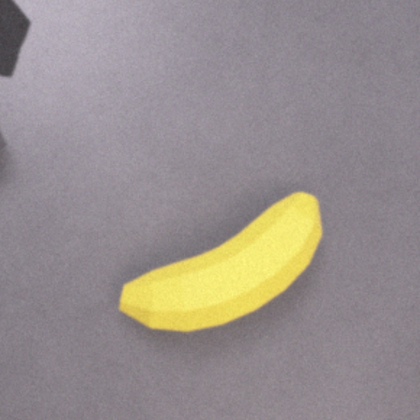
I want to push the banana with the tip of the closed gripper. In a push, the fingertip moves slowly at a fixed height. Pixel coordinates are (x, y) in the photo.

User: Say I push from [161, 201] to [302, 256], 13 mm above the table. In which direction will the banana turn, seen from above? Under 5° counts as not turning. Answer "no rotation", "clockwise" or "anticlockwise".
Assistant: clockwise
